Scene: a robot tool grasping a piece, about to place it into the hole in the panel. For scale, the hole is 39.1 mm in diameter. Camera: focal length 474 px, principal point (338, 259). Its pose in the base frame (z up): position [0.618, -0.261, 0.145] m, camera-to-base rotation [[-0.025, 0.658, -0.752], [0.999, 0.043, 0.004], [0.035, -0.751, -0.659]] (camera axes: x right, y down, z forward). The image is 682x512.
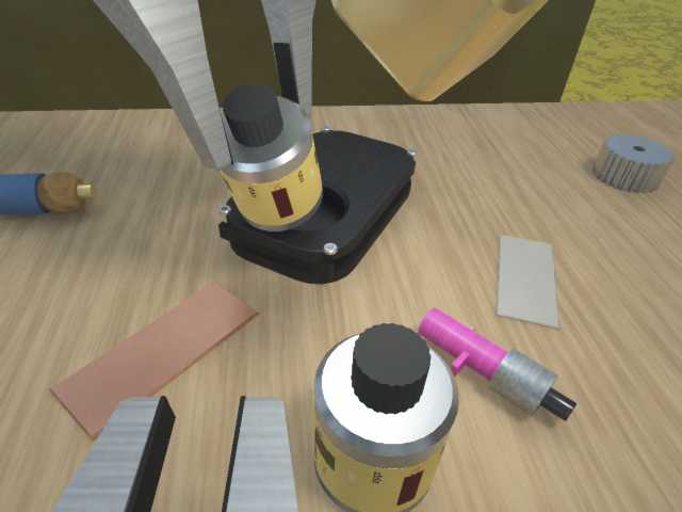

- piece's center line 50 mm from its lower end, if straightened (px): (274, 82)

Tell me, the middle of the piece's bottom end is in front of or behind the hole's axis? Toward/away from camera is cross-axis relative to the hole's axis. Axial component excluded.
in front

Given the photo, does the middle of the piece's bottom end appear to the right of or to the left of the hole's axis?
left

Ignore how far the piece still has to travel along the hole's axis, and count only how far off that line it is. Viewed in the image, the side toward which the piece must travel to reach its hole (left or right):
Right
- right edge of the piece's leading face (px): (318, 193)
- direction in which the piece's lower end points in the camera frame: [0.09, 0.49, 0.87]

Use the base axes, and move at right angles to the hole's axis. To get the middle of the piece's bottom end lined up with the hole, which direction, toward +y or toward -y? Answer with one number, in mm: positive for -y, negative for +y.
-9
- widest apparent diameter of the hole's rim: 84 px
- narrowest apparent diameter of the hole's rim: 48 px
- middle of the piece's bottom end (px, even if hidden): (281, 197)

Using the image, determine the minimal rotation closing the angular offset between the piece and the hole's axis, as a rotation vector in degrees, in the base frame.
[-7, -19, 0]
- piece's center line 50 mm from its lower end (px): (252, 109)

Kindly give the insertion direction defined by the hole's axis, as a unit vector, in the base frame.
[0.00, 0.00, -1.00]

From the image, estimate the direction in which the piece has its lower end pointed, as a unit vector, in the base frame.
[-0.33, 0.12, -0.94]
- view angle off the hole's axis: 56°
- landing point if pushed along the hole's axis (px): (281, 214)

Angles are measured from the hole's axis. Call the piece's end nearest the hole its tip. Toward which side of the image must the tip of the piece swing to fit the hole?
Left

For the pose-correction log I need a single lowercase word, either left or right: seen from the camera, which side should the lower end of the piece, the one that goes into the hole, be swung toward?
left
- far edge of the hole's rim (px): (302, 179)
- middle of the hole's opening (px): (303, 202)

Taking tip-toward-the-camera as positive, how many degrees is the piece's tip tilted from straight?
-19 degrees

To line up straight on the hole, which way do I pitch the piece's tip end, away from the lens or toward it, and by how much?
Toward the lens, 19°
